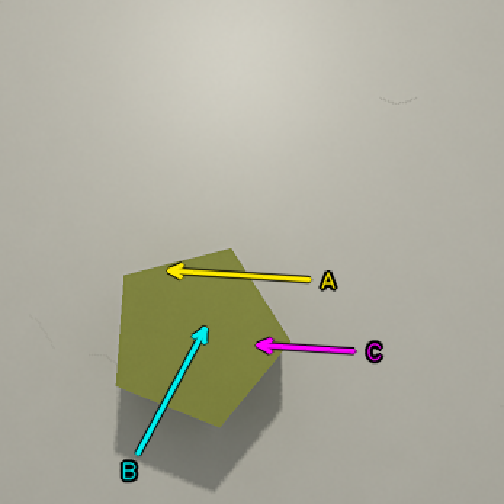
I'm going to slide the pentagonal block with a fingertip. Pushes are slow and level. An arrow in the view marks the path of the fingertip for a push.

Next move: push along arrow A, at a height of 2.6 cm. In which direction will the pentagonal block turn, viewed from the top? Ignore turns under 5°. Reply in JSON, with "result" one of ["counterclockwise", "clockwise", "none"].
{"result": "counterclockwise"}
